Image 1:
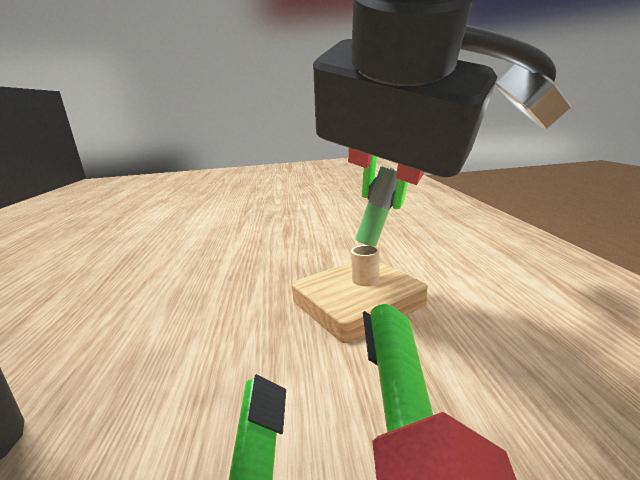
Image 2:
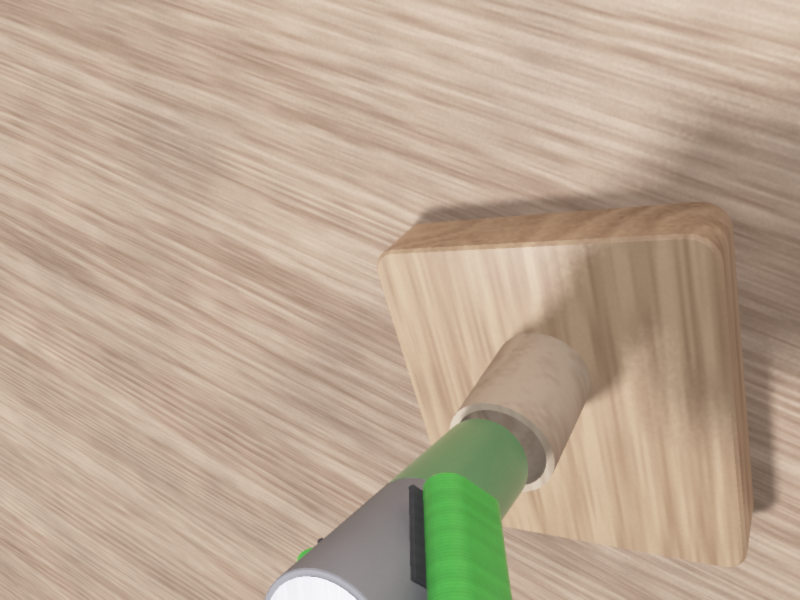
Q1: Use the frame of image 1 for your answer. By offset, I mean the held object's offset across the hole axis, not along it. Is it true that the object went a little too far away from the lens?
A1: Yes
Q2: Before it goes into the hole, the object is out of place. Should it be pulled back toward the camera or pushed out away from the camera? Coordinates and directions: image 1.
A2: Pulled back
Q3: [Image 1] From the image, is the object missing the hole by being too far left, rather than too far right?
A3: No
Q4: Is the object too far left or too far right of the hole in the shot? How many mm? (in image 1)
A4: Right, 0.7 mm
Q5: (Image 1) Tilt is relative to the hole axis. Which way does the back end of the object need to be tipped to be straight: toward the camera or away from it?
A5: The back end needs to be tipped toward the camera.
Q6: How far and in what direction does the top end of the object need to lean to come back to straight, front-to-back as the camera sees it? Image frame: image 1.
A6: 7.5° toward the camera
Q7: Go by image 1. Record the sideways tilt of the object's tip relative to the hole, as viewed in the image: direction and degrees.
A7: Left, 20.4°
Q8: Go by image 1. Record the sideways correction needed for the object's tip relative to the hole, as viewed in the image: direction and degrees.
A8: Right, 20.4°
